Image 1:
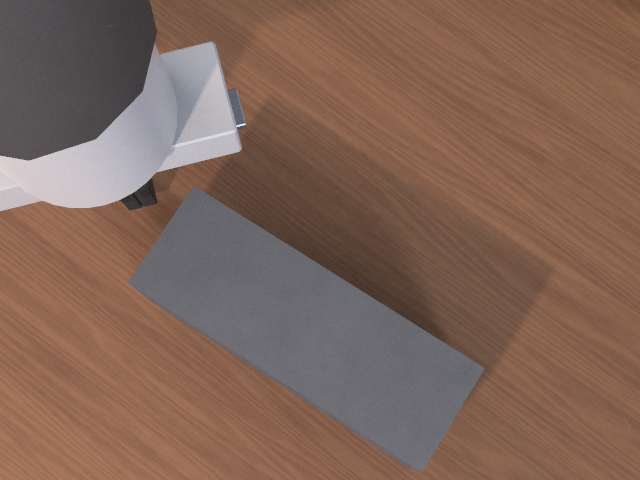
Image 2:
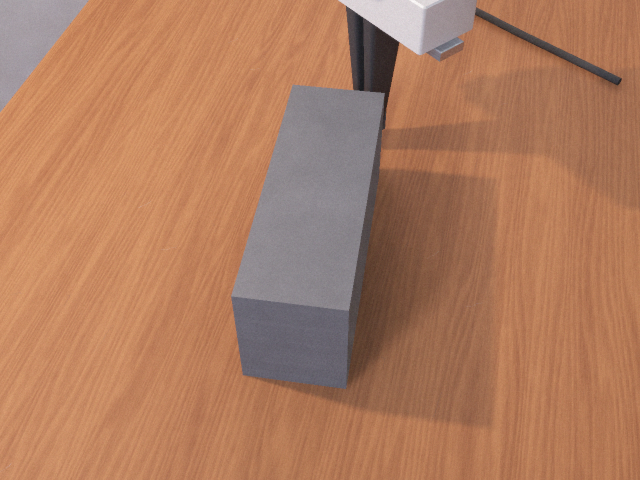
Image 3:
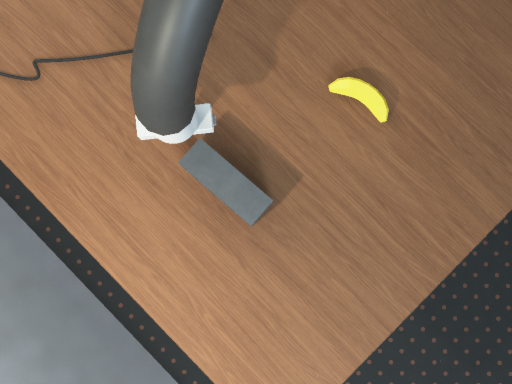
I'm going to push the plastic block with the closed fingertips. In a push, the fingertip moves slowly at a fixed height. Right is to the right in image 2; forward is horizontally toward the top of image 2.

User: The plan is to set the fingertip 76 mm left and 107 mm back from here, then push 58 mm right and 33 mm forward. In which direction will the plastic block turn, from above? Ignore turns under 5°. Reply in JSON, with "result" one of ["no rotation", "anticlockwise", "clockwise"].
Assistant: {"result": "clockwise"}
